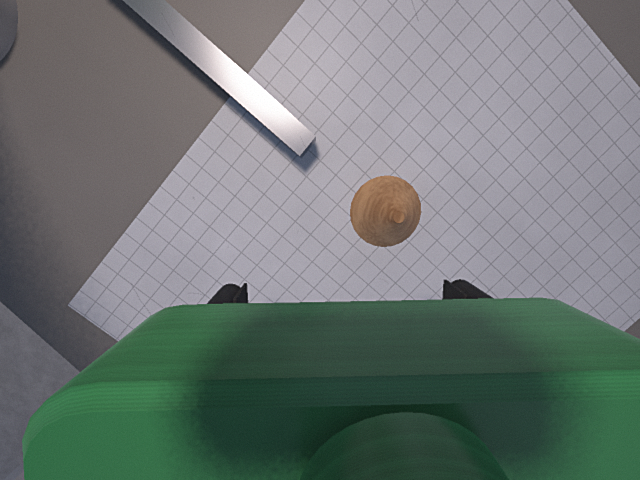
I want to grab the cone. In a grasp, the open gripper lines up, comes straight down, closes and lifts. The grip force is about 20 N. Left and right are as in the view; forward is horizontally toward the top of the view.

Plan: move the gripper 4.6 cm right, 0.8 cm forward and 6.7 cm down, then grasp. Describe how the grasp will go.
The fingers miss it, and close on air.
